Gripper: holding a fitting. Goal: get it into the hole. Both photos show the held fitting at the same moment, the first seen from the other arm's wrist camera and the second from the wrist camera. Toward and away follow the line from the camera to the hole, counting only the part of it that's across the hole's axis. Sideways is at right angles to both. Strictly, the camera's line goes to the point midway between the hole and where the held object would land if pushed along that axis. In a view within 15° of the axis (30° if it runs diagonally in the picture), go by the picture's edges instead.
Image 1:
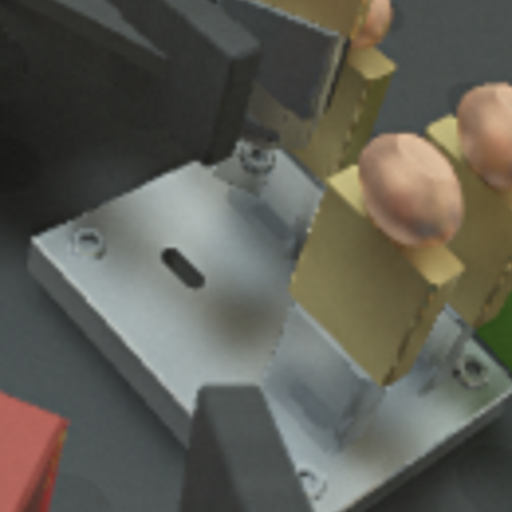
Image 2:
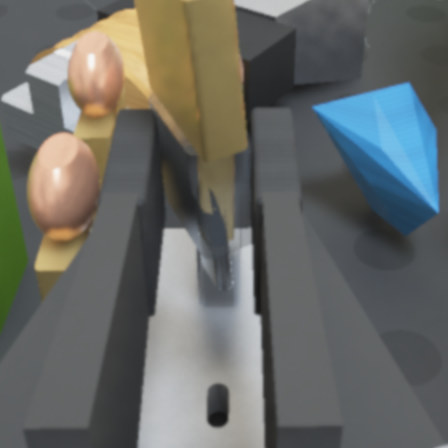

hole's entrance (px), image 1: x=182, y=268
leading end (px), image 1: x=237, y=181
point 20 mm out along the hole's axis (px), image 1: x=210, y=167
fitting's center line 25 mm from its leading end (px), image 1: x=283, y=15
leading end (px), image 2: x=217, y=273
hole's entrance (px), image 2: x=217, y=405
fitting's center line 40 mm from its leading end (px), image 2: x=182, y=18
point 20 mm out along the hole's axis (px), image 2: x=215, y=310
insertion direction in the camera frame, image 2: [0.00, 0.81, 0.58]
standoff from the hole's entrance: 22.1 mm
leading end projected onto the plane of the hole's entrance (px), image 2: x=220, y=378
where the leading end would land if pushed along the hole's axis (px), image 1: x=204, y=292
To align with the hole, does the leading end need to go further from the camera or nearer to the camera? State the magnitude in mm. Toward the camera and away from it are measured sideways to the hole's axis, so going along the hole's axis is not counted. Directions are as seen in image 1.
further, 3.2 mm
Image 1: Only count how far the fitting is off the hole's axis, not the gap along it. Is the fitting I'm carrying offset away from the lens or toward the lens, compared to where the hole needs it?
It's offset toward the lens.
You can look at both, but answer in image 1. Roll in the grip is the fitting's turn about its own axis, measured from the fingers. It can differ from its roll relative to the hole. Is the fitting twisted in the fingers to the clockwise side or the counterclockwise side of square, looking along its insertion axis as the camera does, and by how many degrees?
the counterclockwise side, 25 degrees
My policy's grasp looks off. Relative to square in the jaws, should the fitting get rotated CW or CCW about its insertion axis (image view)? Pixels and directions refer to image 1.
CW
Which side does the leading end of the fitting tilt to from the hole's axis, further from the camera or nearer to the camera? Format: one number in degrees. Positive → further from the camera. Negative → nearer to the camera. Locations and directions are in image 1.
-6
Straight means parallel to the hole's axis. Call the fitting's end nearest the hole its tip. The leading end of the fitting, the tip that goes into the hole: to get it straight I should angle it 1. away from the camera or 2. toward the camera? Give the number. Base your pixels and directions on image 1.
1
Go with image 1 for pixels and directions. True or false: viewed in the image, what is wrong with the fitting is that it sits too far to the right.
True
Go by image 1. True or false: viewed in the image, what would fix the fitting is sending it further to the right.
False
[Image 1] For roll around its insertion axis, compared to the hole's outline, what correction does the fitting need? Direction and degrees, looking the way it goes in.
Clockwise 25°
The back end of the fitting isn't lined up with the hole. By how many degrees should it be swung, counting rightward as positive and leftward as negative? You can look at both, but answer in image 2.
+4°
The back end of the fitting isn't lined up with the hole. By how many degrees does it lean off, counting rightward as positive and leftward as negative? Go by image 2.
-4°
